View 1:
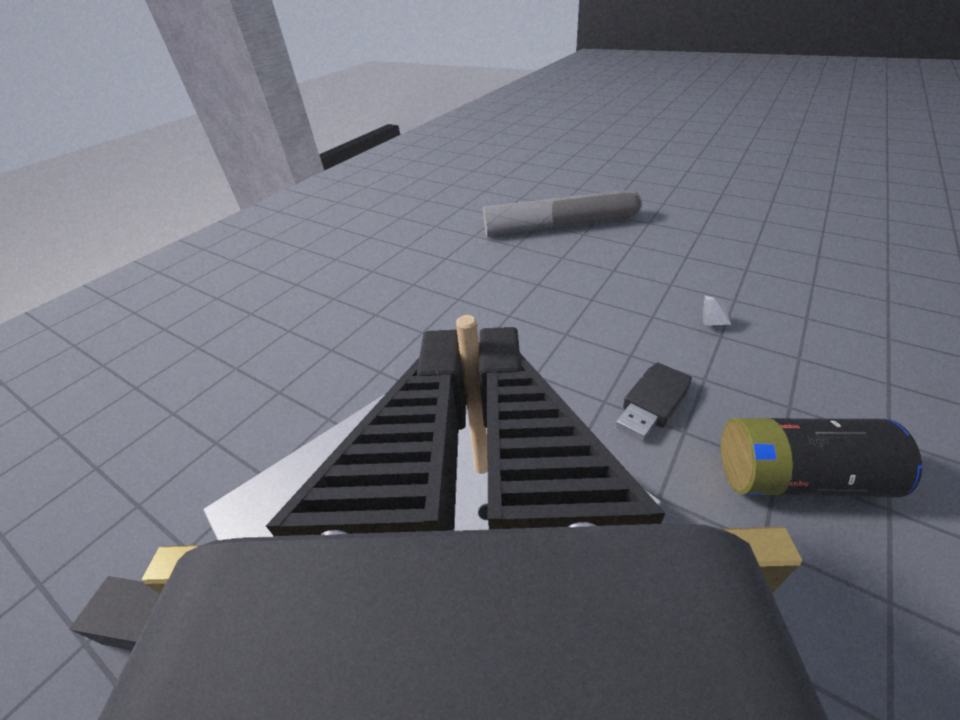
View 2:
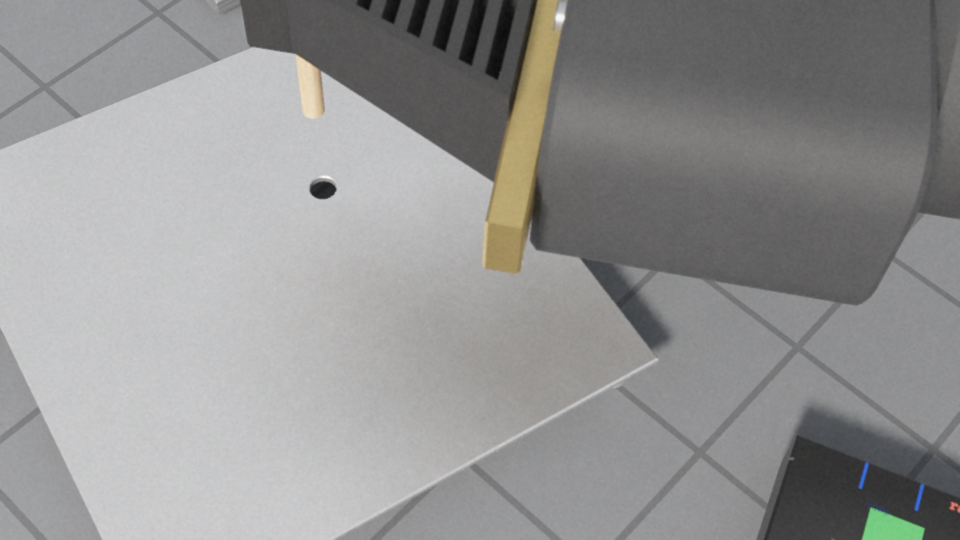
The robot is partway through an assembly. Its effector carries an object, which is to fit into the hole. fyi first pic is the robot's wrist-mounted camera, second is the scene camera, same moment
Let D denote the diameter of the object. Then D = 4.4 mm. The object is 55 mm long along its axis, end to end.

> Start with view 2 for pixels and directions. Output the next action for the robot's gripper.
It's lined up and straight, so slide it straight in.
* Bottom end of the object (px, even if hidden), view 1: (482, 468)
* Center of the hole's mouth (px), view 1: (486, 511)
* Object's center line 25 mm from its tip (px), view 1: (476, 413)
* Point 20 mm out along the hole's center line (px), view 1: (482, 478)
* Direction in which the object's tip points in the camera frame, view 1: [0.05, 0.74, 0.67]
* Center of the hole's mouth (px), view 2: (323, 187)
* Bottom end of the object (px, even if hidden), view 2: (313, 111)
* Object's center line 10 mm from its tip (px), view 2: (310, 77)
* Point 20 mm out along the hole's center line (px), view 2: (316, 128)
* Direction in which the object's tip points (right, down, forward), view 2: [-0.03, 0.55, 0.83]
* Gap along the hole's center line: 24.7 mm
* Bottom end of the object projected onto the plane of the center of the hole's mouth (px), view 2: (321, 186)
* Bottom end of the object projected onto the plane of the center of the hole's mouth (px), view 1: (487, 510)

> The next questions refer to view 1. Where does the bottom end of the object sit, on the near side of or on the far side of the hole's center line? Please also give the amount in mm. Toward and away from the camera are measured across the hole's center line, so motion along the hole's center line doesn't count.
0.3 mm to the far side

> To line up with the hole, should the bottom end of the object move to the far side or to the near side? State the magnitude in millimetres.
0.3 mm to the near side
